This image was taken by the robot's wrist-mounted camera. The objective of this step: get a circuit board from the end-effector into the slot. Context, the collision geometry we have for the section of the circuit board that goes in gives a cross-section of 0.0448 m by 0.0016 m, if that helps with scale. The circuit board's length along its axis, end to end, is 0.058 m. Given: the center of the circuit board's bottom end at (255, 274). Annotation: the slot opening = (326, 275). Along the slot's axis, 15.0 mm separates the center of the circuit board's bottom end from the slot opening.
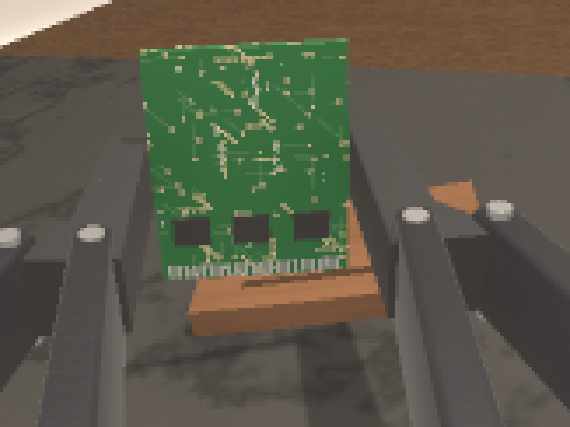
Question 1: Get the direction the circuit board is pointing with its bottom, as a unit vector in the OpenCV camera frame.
[0.04, 0.95, 0.32]

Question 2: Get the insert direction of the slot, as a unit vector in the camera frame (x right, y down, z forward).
[0.21, 0.93, 0.29]

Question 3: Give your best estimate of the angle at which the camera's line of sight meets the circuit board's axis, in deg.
56

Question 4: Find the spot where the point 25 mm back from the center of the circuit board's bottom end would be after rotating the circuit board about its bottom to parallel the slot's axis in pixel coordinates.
(233, 183)

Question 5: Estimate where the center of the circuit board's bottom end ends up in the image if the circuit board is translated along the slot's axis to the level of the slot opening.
(268, 322)

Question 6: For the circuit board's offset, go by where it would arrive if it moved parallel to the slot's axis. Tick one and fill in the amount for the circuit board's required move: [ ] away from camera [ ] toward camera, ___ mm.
Away from camera, 16 mm

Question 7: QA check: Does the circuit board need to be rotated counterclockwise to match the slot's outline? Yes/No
No

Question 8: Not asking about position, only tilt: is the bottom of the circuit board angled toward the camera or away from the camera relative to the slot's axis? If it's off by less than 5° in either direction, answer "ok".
ok

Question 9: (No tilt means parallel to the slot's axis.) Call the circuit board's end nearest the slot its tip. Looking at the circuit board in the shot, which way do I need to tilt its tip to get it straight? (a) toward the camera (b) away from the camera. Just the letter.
a

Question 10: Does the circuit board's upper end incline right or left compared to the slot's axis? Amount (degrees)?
9° right

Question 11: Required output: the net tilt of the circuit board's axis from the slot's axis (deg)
9

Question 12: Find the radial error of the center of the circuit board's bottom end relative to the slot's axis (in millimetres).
24
